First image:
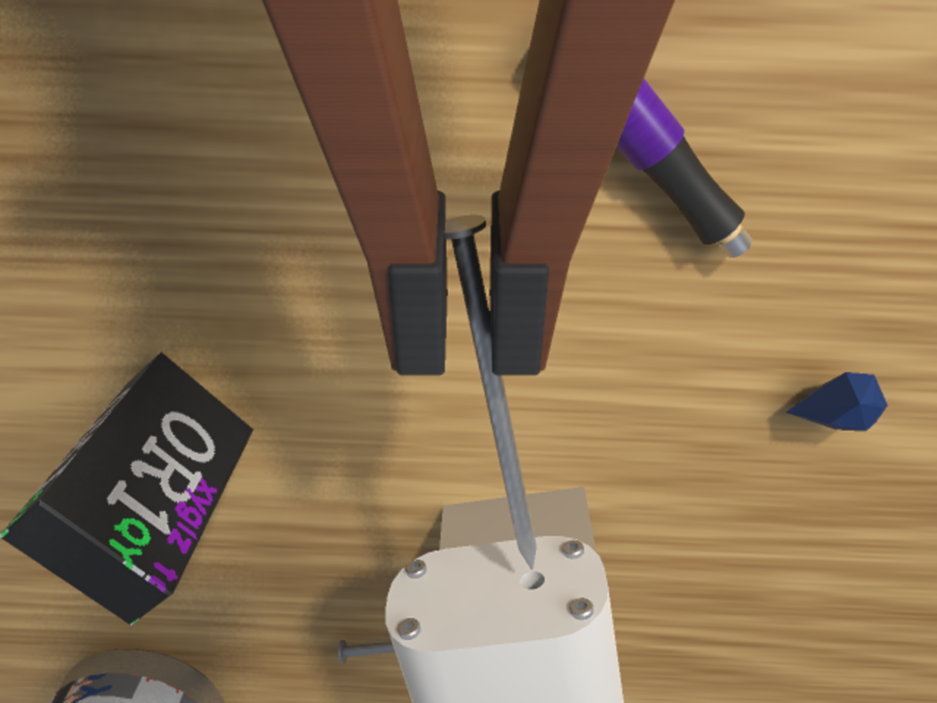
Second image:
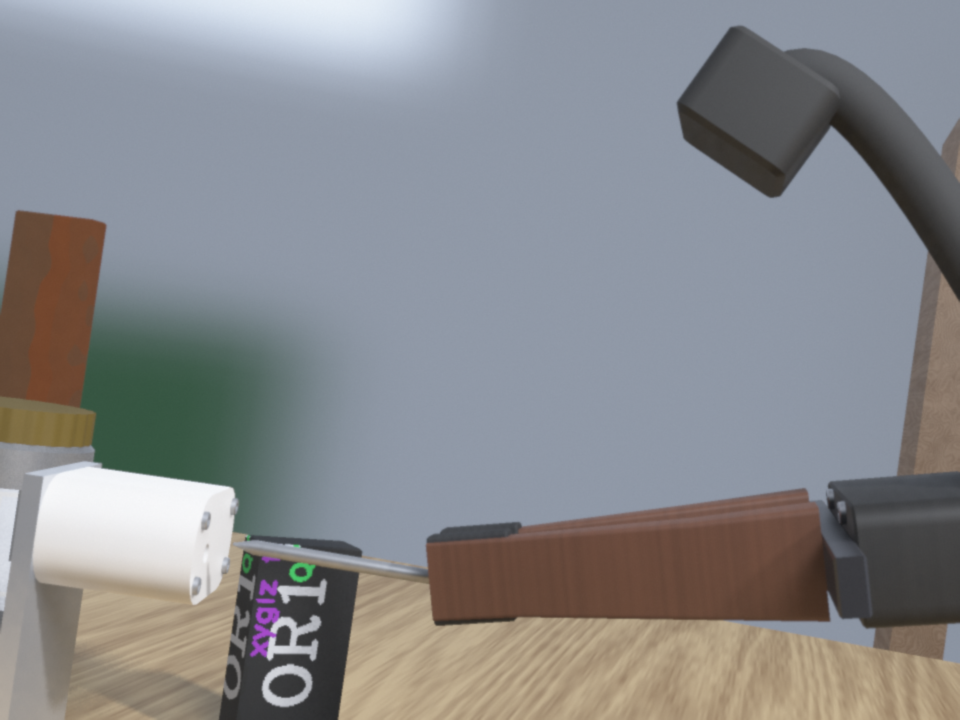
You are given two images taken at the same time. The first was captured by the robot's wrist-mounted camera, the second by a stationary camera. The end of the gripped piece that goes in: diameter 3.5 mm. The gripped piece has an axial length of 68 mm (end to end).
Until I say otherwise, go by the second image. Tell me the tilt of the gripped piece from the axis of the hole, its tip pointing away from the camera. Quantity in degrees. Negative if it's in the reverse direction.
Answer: -1
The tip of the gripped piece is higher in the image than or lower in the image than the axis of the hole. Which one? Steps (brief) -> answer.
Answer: Tip at (233, 543), hole at (206, 553)
Gap along the axis ≈ 6.3 mm
Pushed straight in, it lands at (207, 540)
Its miss has a component of 13.0 px up in the image
Scale that way ≈ 4.18 px/mm
Offset = 13.0 / 4.18 = 3.1 mm
=> Higher
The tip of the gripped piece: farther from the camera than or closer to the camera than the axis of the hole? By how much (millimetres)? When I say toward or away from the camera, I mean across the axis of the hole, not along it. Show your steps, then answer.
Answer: The second image: tip at (233, 543), hole at (206, 553)
The first image: tip at (531, 568), hole at (532, 580)
Let g be the gap along the axis, d the offset away from the second image's camera, and s the offset downward in the second image
s ≈ -3.1 mm
In the second image it looks 5.9 mm out along the axis: 0.98 g + 0.2 d = 5.9
In the first image it looks 0.3 mm across the axis (right is positive): -0.97 d + 0.25 s = 0.3
Solving: g = 6.2 mm, d = -1.1 mm
=> 1.1 mm closer
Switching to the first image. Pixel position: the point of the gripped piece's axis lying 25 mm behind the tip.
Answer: (509, 460)
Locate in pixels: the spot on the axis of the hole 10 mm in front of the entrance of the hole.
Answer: (524, 542)
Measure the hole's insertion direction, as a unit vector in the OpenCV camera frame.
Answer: [0.18, 0.87, 0.46]
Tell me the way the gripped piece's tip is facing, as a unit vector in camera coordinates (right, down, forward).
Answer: [0.19, 0.88, 0.44]
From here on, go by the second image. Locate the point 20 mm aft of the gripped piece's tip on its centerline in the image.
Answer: (314, 557)
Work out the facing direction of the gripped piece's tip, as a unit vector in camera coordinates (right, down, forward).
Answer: [-0.99, -0.16, 0.00]
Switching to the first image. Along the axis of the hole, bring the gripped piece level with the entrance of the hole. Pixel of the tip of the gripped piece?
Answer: (536, 592)
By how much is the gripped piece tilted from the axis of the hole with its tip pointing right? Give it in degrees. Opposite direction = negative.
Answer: 0
